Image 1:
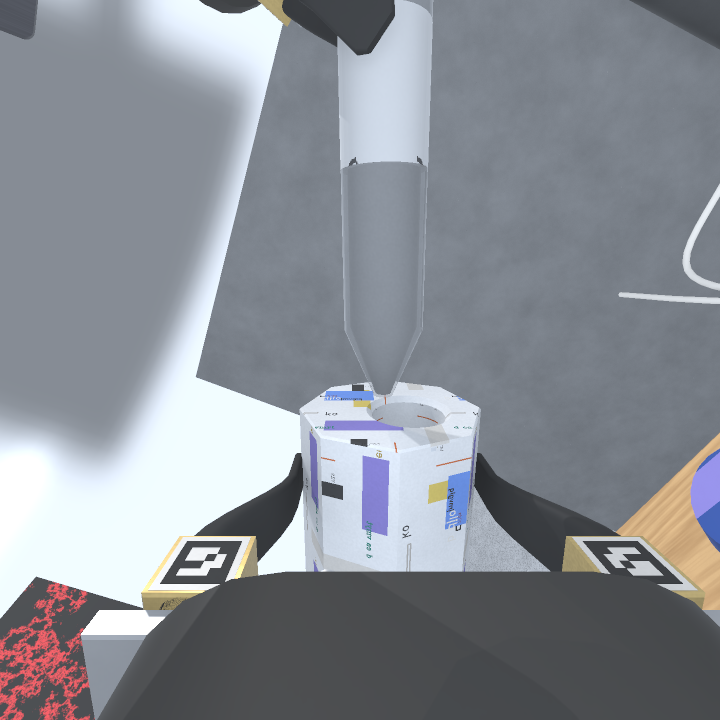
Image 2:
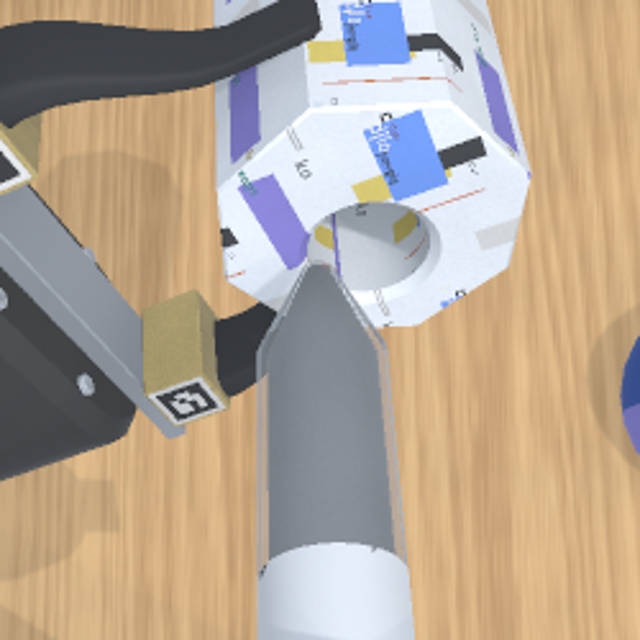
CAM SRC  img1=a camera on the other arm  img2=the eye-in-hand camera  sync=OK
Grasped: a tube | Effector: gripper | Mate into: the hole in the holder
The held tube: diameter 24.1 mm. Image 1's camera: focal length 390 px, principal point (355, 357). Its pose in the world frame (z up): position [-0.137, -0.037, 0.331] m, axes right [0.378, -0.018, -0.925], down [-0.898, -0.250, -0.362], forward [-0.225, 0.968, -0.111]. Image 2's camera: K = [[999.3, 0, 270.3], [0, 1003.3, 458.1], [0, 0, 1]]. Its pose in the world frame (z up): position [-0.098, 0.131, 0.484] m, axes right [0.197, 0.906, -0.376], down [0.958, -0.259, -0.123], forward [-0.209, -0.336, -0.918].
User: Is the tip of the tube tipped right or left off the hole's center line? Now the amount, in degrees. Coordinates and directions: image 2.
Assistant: 2° right
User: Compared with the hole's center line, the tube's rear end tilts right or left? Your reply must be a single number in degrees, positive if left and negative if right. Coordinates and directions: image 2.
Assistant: 2
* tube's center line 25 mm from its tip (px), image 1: (383, 318)
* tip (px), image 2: (317, 270)
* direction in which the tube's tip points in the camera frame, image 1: [0.02, 0.96, 0.27]
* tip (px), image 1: (383, 394)
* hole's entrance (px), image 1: (408, 410)
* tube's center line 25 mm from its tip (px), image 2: (322, 372)
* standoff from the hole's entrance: 9 mm
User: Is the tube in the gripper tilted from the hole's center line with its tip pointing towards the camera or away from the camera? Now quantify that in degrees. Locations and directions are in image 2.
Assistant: 0°
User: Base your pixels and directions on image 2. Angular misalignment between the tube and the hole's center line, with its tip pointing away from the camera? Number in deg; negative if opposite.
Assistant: 0
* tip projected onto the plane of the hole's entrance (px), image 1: (382, 419)
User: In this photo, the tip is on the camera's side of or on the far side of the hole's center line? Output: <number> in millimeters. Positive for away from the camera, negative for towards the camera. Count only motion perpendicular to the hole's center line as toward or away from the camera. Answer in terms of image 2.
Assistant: -7
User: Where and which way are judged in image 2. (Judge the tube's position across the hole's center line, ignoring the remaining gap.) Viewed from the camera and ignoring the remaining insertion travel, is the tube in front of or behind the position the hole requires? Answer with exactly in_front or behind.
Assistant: in_front
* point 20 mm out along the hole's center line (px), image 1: (410, 354)
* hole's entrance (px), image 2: (369, 256)
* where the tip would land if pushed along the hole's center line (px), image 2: (314, 238)
